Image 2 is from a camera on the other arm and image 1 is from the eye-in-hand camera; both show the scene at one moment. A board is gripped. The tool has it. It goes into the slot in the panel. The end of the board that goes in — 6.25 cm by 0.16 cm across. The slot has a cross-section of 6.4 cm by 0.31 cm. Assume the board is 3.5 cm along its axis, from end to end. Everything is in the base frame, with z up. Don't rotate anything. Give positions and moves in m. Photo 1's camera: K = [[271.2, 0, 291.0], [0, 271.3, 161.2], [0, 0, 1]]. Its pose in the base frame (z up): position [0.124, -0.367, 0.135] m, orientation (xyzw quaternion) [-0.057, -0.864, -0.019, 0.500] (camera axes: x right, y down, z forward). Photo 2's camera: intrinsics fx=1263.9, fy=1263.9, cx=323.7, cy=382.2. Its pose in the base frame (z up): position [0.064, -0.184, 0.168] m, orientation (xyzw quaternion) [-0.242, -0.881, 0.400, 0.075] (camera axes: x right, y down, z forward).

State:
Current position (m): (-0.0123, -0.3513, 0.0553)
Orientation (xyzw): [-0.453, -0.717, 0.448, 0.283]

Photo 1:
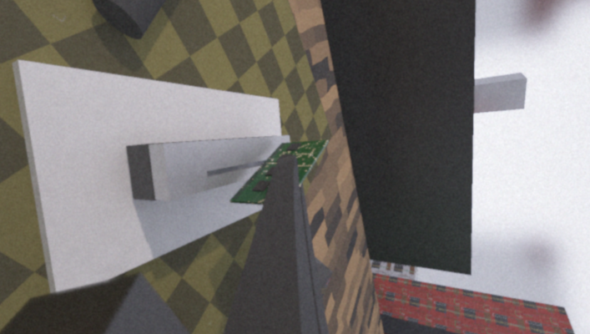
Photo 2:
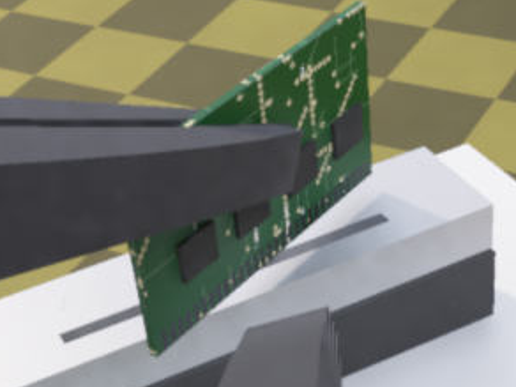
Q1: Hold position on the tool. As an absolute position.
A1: (-0.0123, -0.3513, 0.0553)
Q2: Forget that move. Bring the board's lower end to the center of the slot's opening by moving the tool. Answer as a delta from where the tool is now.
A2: (0.0067, -0.0027, -0.0028)
